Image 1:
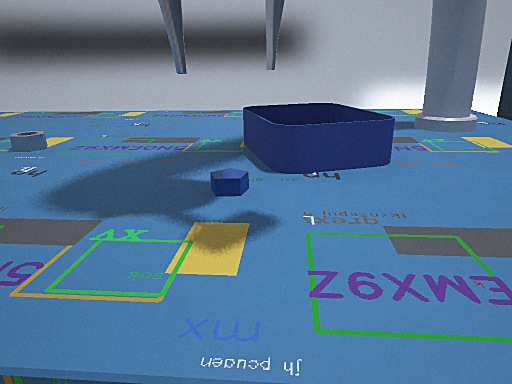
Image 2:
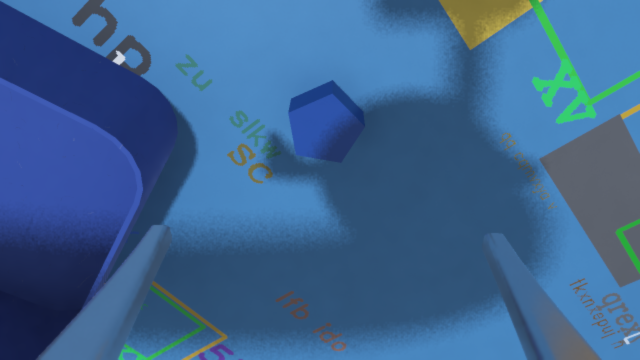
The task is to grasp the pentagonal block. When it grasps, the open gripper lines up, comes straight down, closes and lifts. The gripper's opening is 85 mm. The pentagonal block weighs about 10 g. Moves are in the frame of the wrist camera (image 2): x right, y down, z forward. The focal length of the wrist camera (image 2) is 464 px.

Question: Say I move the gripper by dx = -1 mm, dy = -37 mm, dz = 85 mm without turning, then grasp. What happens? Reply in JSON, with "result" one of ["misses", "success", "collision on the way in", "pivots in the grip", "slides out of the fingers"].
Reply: {"result": "success"}

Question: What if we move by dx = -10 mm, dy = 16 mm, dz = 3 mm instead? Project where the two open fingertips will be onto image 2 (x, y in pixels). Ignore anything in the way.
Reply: (137, 288) and (442, 296)

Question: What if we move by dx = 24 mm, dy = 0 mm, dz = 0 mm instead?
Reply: (258, 233) and (571, 240)
